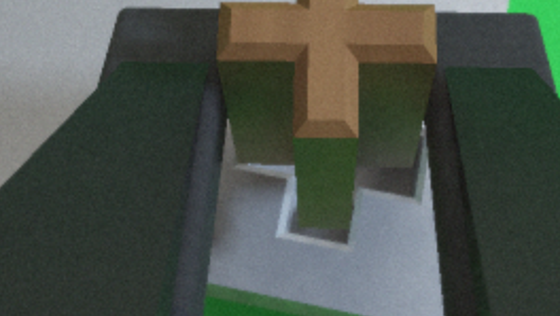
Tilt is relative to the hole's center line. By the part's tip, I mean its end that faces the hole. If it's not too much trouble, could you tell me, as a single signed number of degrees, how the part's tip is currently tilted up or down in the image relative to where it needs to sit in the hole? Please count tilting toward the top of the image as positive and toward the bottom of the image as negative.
-5°
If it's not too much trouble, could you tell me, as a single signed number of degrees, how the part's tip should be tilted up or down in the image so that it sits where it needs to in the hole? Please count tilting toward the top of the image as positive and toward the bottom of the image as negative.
+5°
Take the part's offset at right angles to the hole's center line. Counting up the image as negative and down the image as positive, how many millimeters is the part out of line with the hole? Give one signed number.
+1 mm
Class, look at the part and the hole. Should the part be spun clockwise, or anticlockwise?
clockwise
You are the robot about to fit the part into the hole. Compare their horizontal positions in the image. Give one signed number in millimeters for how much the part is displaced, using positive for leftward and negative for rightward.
+1 mm
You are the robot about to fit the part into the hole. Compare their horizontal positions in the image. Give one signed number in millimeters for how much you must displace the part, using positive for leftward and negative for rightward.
-1 mm
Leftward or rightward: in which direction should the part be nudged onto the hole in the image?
Rightward
